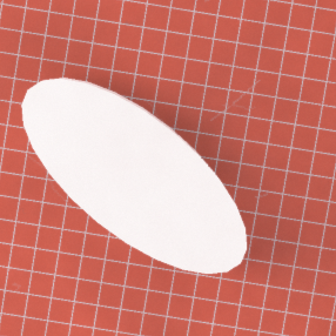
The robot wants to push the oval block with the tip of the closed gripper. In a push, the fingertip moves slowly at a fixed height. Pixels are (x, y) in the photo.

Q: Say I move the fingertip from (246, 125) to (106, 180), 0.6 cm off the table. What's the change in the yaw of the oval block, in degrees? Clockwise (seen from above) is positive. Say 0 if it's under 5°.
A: 0
